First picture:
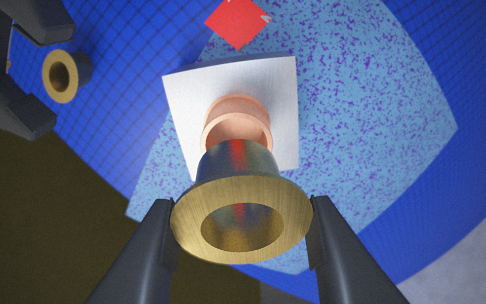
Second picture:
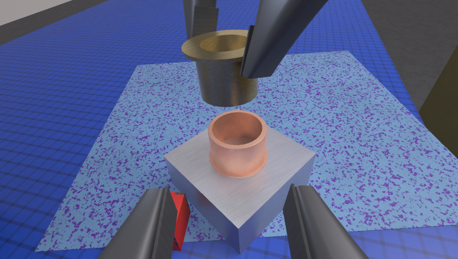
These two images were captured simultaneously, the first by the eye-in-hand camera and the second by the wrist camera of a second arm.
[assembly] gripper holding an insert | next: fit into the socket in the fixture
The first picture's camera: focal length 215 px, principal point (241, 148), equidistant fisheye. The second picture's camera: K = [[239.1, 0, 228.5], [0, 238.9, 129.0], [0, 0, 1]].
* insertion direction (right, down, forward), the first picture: [-0.01, -0.51, 0.86]
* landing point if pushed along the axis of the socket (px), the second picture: (231, 129)
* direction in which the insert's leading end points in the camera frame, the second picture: [0.08, 0.79, 0.61]
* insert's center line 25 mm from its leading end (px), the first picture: (241, 220)
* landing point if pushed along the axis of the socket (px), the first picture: (237, 140)
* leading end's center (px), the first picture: (237, 174)
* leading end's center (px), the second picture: (229, 91)
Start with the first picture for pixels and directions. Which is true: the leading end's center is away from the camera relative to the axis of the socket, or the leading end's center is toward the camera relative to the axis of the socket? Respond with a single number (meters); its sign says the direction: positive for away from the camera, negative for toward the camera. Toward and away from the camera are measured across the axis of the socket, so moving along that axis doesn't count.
-0.0039
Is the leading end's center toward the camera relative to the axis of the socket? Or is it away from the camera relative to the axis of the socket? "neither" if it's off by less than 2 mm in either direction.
toward
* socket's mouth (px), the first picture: (236, 146)
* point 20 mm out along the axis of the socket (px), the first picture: (236, 168)
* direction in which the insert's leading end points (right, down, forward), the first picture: [-0.07, -0.53, 0.85]
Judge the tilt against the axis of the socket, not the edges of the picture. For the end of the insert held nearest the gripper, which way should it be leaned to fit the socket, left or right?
left
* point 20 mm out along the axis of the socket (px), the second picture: (236, 103)
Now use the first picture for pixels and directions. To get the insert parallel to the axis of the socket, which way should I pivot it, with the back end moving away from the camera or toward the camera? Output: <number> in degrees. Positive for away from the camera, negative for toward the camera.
-1
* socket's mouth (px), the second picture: (237, 127)
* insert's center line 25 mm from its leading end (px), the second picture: (226, 50)
